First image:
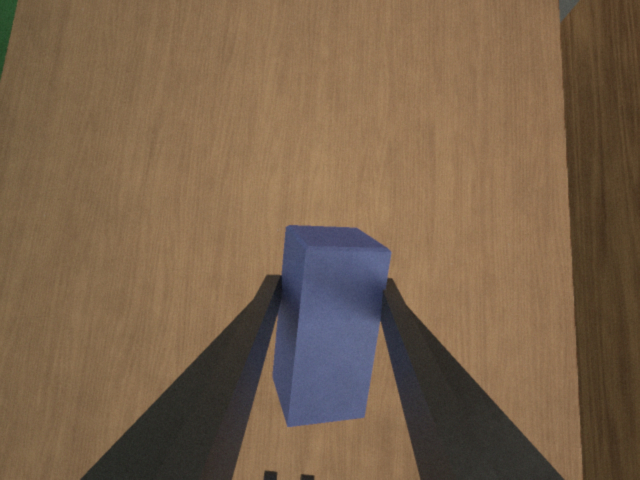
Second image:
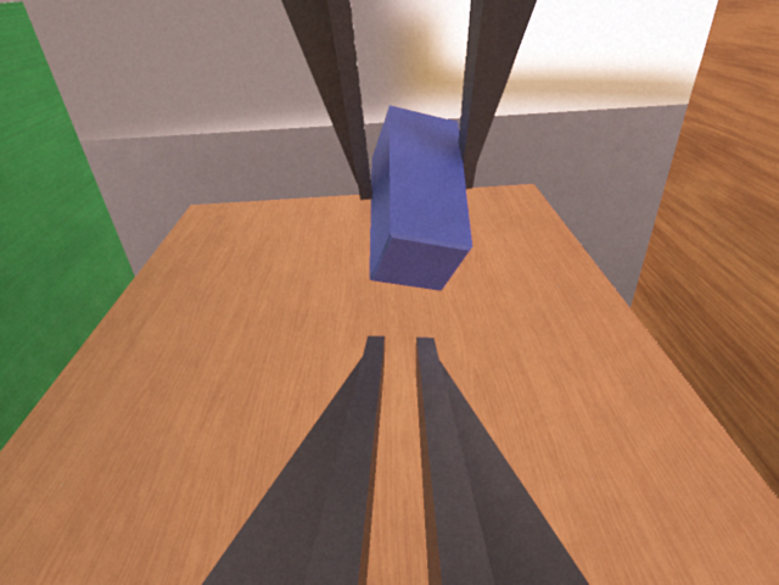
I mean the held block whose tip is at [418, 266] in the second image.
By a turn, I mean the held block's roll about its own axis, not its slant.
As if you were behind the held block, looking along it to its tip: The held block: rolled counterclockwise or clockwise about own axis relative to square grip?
Counterclockwise
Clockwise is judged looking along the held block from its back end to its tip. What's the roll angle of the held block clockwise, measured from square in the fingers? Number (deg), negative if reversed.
-18
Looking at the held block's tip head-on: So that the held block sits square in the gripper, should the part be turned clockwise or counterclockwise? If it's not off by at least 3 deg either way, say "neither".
Counterclockwise
